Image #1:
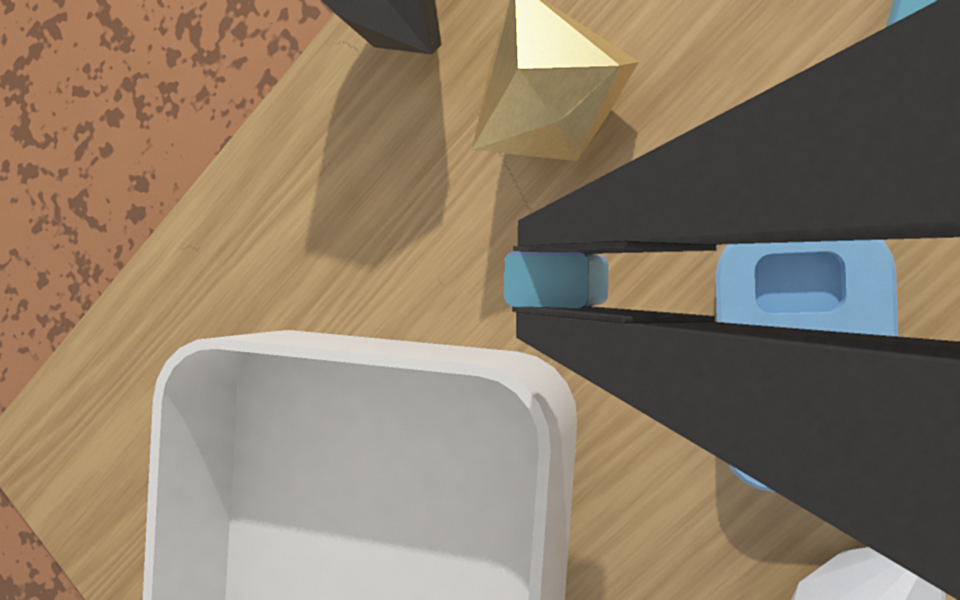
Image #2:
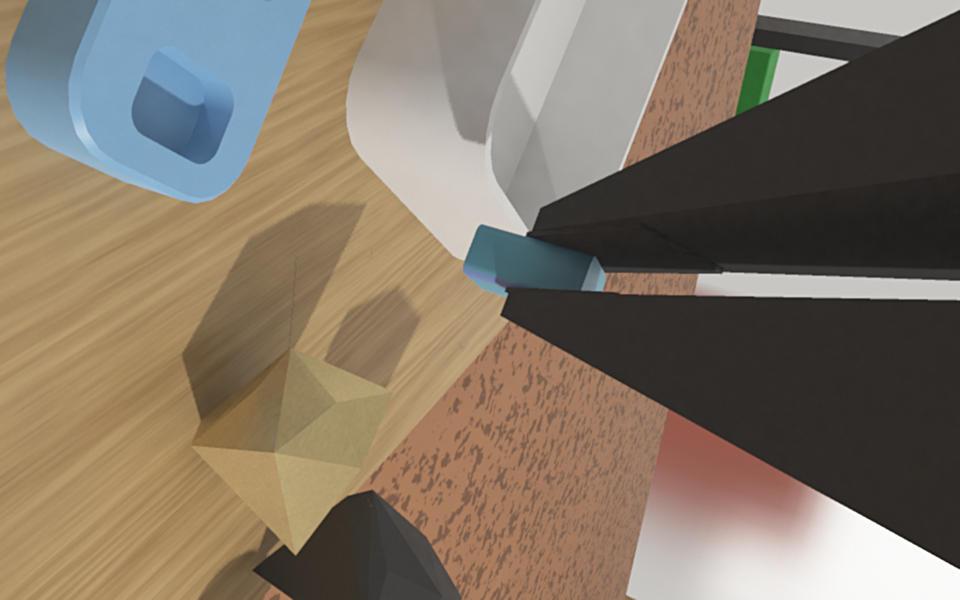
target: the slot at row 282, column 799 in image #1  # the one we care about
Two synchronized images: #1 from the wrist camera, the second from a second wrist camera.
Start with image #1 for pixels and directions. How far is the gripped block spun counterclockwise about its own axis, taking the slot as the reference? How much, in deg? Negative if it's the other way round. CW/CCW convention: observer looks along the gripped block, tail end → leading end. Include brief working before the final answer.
Across its leading end, its midline runs from (570, 303) to (571, 254)
Matched to the slot, that would run from (571, 303) to (569, 254)
So it's rolled about 3° clockwise
=> -3
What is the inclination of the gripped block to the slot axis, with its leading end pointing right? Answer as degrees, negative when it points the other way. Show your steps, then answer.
Leading end at (570, 279)
20 mm back along its center line: (547, 279)
If it were straight, that would be at (550, 278)
The difference has a component of 3.4 px left
At about 5.76 px/mm, that's 3.4 / 5.76 = 0.6 mm
Its tail end leans asin(0.6 / 20) = 2° that way, so its leading end points right
=> 2
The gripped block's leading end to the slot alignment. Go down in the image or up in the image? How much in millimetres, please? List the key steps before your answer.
Leading end at (570, 279), slot at (799, 282)
Gap along the axis ≈ 34.4 mm
Pushed straight in, it lands at (595, 280)
Its miss has a component of 3.0 px up in the image
Scale that way ≈ 4.41 px/mm
Offset = 3.0 / 4.41 = 0.7 mm
=> down, 0.7 mm
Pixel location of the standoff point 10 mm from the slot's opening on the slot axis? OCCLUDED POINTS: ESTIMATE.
(804, 282)
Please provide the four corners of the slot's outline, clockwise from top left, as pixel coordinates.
(753, 254), (845, 250), (847, 312), (755, 314)
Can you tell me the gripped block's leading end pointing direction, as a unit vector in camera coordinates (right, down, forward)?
[0.31, -0.02, 0.95]
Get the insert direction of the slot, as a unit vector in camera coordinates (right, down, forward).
[0.28, -0.02, 0.96]
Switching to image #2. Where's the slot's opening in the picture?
(186, 108)
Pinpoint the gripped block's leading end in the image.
(482, 257)
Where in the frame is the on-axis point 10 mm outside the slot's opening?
(237, 121)
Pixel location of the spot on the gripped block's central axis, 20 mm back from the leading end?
(583, 288)
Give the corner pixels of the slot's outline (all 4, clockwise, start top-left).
(159, 36), (240, 93), (209, 171), (123, 124)
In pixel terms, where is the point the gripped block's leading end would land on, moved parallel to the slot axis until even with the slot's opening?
(330, 212)
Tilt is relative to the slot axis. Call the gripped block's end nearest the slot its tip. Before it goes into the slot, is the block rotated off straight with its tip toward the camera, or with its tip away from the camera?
It's rotated with its tip toward the camera.
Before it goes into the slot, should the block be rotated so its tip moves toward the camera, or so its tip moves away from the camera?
It should be rotated so its tip moves away from the camera.
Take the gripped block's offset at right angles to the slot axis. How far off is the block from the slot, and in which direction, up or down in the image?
10.2 mm down
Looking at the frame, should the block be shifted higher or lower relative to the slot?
Higher
